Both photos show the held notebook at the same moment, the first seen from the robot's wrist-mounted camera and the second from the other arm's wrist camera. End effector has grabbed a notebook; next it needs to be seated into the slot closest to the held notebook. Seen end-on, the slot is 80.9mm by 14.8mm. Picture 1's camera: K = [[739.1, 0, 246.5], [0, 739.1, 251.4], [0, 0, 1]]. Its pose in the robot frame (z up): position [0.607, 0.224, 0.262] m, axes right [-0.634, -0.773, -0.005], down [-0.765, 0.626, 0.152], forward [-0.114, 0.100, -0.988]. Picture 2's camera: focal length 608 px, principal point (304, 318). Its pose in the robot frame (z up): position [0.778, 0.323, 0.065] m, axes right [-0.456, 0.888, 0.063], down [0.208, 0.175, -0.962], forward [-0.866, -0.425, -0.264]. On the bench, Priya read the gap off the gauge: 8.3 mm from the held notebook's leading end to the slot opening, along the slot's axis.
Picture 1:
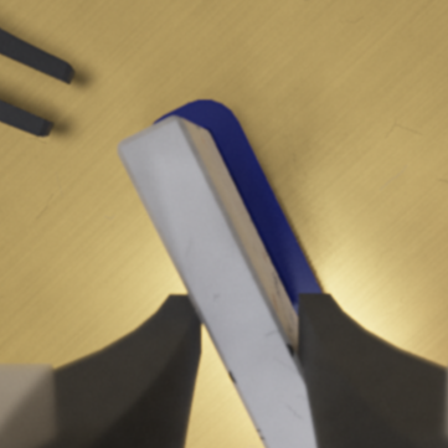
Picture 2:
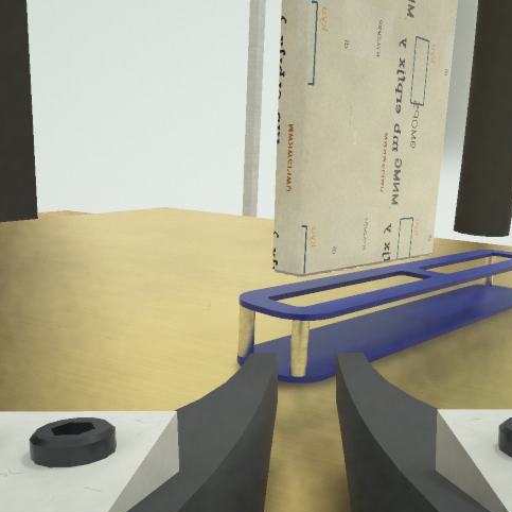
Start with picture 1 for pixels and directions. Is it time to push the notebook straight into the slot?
Yes. It's lined up and straight, so slide it straight in.
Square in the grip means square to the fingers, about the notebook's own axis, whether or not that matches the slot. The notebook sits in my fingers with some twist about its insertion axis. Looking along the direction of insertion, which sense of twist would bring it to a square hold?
Clockwise
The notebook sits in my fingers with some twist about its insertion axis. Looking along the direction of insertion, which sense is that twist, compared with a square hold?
Counterclockwise
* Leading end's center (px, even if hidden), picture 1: (243, 248)
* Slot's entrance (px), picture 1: (243, 245)
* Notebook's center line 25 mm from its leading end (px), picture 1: (243, 260)
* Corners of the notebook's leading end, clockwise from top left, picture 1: (174, 145), (204, 130), (309, 348), (280, 361)
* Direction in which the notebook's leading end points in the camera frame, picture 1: [-0.01, -0.14, 0.99]
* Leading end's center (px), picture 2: (361, 262)
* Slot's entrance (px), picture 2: (359, 286)
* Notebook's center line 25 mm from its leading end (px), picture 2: (366, 188)
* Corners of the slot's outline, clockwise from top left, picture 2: (263, 297), (402, 270), (434, 276), (300, 307)
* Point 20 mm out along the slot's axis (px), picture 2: (364, 228)
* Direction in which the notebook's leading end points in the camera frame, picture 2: [-0.05, 0.97, 0.25]
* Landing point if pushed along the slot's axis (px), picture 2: (359, 286)
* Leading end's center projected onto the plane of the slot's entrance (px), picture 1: (243, 245)
